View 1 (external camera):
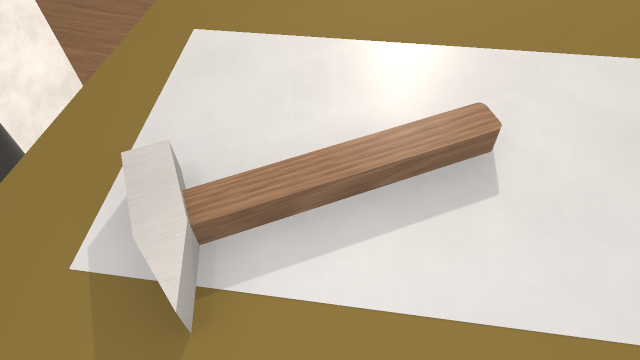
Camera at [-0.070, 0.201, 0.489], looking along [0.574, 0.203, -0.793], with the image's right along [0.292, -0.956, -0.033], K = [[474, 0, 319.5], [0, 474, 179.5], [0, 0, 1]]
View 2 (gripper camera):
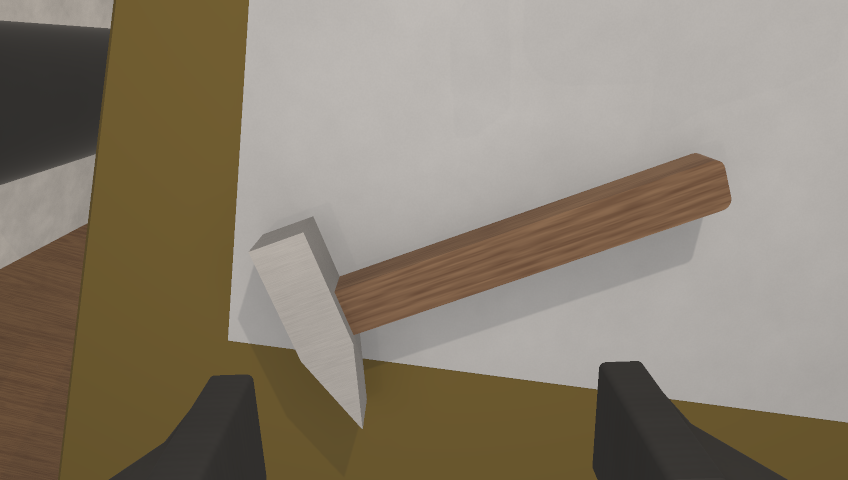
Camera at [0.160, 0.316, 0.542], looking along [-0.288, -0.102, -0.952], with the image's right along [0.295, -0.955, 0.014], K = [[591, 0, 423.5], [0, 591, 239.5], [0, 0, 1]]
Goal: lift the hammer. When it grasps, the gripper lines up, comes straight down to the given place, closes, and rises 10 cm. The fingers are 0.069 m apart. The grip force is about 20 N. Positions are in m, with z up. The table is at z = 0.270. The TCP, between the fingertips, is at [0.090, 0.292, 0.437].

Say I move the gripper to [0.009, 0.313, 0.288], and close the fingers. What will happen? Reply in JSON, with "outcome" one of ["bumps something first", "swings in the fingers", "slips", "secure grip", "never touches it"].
{"outcome": "secure grip"}

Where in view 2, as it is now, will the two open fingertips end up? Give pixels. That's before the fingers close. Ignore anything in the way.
[257, 367] and [400, 362]

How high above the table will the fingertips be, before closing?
0.018 m

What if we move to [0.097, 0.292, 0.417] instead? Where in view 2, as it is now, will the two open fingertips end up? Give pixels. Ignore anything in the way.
[287, 355] and [580, 345]

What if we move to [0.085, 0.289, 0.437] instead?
[267, 452] and [596, 440]

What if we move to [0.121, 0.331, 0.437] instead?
[86, 241] and [459, 229]

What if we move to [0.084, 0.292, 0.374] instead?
[306, 323] and [528, 315]

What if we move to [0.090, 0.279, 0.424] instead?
[330, 408] and [631, 398]
